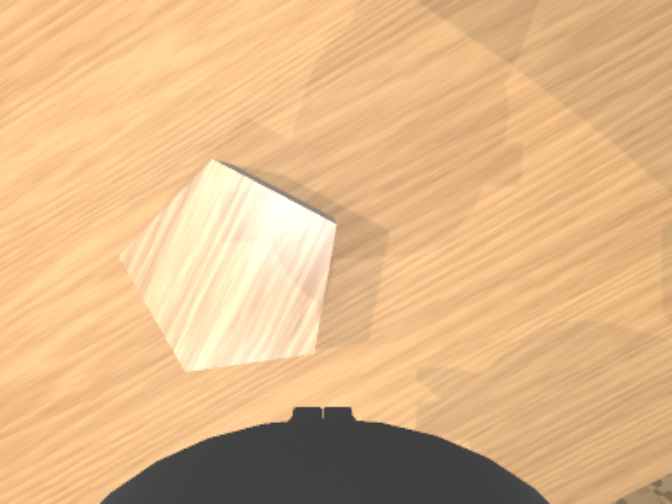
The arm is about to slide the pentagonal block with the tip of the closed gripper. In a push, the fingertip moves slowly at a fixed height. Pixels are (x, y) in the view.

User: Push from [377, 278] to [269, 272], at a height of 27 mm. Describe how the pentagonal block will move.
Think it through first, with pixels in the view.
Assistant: In the view, it goes mostly left.
The center of mass is at [242, 266]. Projected to the push's height, it's at [239, 269].
The push's line passes through the center of mass.
Pushing left, through the center of mass, slides it with almost no turn.
Answer: It slides along with almost no turn.
